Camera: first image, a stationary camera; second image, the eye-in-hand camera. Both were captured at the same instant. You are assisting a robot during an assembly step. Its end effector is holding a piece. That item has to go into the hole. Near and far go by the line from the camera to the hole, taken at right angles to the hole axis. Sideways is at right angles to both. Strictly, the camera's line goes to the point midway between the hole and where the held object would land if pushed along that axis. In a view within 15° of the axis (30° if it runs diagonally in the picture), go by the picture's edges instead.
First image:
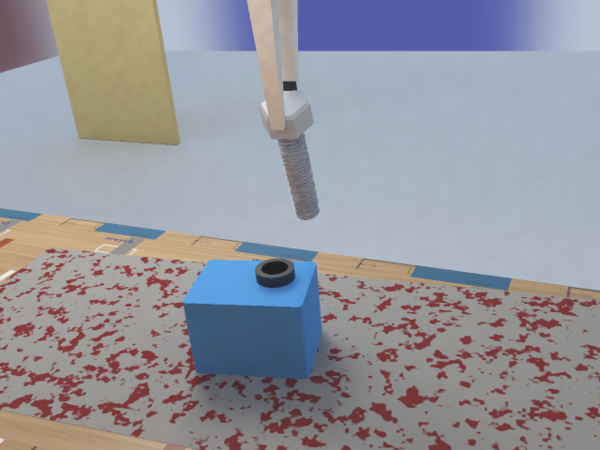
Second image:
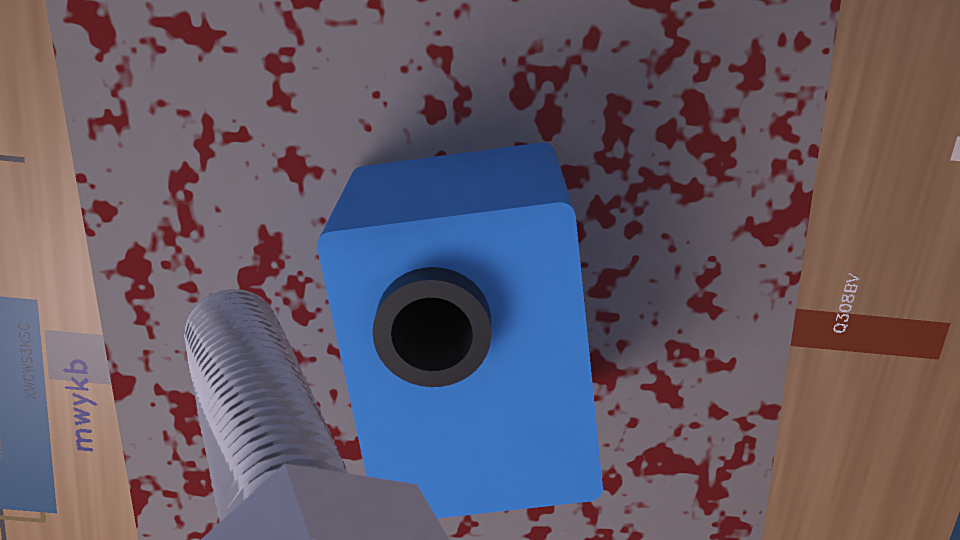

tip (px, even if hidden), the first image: (307, 211)
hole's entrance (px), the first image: (274, 267)
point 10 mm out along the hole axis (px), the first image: (273, 256)
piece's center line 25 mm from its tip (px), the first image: (302, 188)
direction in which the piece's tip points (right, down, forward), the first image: [0.16, 0.68, 0.71]
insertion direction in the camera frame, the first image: [0.08, 0.90, 0.42]
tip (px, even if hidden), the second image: (231, 330)
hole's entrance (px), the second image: (431, 335)
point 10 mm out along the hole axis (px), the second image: (429, 353)
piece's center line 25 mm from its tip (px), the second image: (247, 378)
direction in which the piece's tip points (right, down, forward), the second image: [-0.37, -0.31, 0.88]
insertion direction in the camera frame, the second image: [0.00, -0.37, 0.93]
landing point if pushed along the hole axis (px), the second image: (262, 279)
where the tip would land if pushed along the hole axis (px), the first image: (310, 244)
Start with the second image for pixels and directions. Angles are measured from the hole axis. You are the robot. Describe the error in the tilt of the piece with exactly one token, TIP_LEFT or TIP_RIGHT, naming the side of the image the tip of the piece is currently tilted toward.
TIP_LEFT
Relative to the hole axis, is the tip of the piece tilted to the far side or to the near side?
far side
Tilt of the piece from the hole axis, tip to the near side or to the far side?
far side
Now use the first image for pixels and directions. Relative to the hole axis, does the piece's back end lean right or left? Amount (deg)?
6 degrees left
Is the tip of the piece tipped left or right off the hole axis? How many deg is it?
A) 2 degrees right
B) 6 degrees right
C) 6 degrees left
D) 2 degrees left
B
